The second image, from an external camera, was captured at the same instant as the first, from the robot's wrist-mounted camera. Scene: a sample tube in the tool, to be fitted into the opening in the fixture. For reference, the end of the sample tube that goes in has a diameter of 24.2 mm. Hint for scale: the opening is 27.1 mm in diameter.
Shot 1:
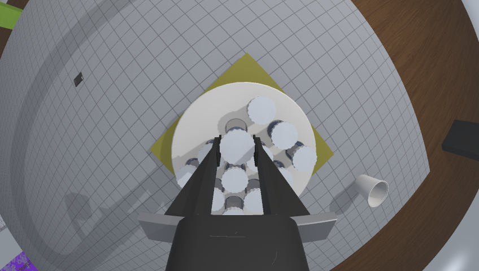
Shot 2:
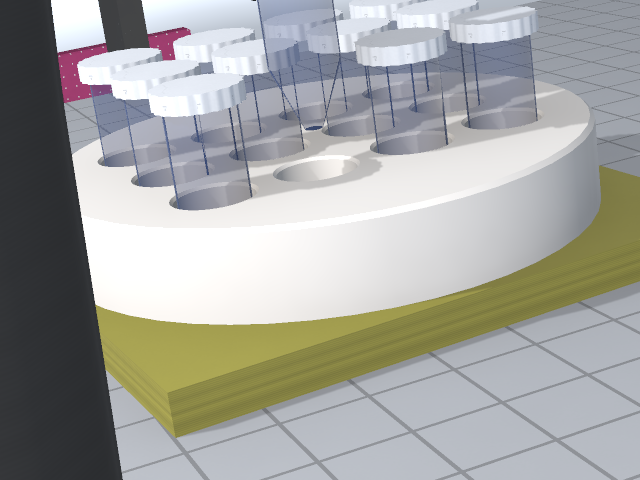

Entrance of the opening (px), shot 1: [236, 130]
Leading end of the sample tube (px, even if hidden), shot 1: [236, 134]
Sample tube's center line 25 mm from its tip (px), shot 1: [236, 138]
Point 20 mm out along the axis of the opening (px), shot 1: [236, 132]
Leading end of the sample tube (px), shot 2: [314, 128]
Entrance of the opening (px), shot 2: [316, 168]
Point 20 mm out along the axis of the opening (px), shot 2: [308, 109]
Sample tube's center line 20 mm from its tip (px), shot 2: [305, 68]
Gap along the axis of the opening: 12.7 mm
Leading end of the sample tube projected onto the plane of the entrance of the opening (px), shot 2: [319, 165]
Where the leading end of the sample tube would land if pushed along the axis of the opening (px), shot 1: [236, 132]
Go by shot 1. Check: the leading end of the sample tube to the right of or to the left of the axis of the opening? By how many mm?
0.1 mm left
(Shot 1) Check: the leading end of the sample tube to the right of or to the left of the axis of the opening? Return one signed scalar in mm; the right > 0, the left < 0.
-0.1
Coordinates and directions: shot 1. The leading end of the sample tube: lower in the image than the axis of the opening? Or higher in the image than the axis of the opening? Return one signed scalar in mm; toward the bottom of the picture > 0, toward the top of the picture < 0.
+3.4
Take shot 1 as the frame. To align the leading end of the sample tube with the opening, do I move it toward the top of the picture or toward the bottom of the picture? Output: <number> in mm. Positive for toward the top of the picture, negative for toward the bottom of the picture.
+3.4
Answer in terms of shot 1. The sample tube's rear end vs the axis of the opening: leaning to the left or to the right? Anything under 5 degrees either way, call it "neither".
neither
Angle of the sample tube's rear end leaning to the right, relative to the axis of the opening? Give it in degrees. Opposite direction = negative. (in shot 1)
+1
